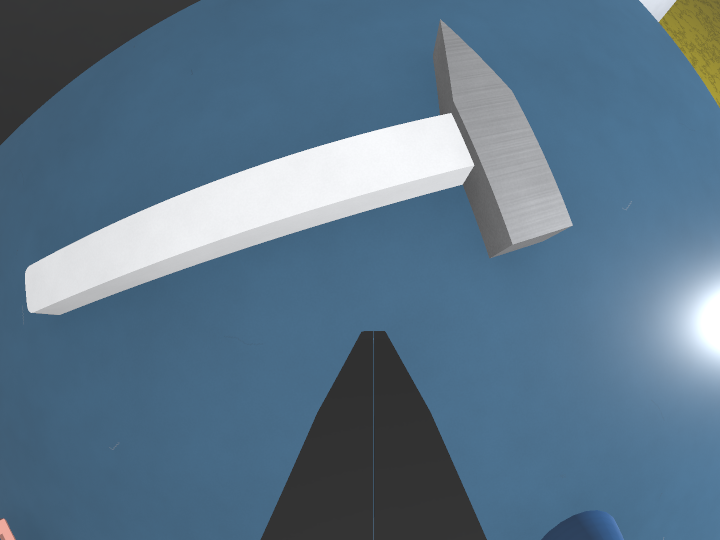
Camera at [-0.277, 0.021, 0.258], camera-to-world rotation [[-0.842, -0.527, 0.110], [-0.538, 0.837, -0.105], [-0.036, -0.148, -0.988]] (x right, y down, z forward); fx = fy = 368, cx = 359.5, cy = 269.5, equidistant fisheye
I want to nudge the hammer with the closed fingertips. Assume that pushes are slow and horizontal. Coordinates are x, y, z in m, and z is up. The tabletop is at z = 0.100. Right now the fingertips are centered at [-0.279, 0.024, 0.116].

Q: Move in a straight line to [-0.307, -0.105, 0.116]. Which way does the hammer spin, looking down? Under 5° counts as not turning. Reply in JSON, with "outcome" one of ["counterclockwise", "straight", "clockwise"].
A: {"outcome": "counterclockwise"}
